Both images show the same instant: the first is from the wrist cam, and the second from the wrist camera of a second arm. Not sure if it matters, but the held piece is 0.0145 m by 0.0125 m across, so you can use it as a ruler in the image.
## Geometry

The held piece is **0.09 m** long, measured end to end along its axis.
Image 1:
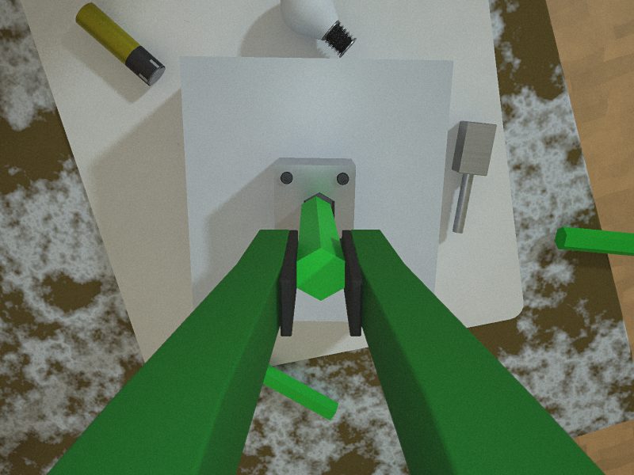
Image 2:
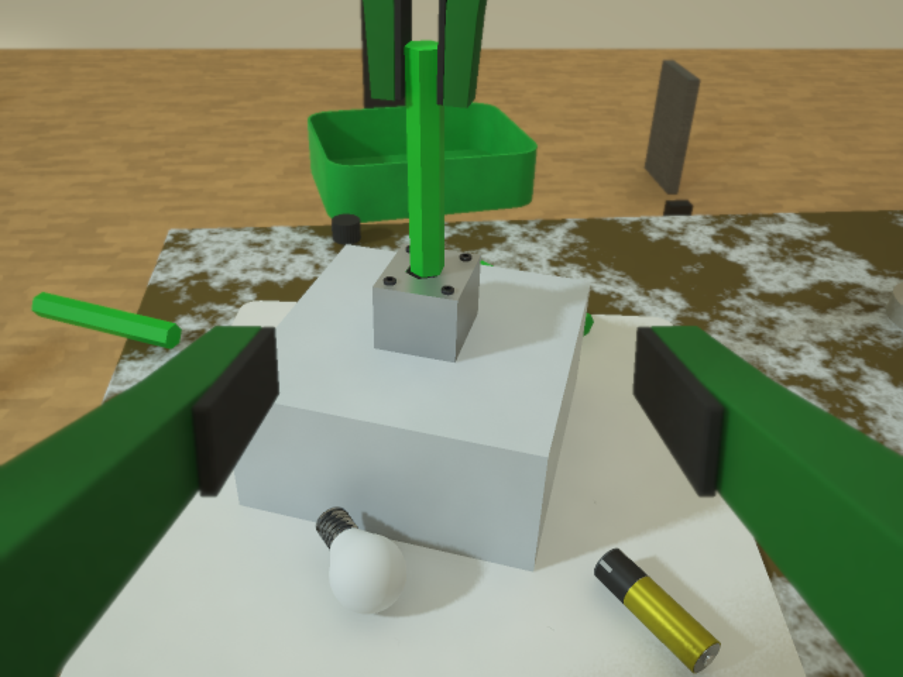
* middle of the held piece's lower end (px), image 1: (316, 212)
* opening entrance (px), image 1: (319, 210)
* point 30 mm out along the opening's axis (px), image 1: (319, 226)
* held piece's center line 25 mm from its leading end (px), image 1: (316, 224)
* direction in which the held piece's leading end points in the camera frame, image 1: [-0.02, -0.23, 0.97]
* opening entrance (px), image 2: (423, 270)
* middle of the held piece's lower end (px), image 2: (427, 268)
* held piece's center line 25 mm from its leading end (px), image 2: (426, 214)
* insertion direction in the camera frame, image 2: [-0.03, 0.83, 0.55]
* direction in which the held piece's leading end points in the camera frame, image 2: [-0.01, 0.82, 0.57]
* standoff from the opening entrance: 0.4 mm
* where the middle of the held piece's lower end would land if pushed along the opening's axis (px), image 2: (427, 269)
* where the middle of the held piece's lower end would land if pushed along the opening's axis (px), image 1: (316, 212)
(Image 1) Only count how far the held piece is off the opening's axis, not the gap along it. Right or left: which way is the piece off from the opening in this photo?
It's off to the left.
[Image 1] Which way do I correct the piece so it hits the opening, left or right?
right
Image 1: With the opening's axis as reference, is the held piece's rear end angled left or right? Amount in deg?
right, 1 deg
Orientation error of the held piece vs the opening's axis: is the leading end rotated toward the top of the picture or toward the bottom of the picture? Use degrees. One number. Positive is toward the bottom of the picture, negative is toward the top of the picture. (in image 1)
2
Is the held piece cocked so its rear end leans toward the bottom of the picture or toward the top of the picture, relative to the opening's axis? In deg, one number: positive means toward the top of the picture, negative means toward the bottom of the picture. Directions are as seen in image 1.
2
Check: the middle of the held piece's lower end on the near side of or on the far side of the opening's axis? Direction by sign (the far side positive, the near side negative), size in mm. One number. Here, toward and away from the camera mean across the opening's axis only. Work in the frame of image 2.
0.6
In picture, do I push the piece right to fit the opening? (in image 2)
No
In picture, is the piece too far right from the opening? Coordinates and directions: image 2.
Yes
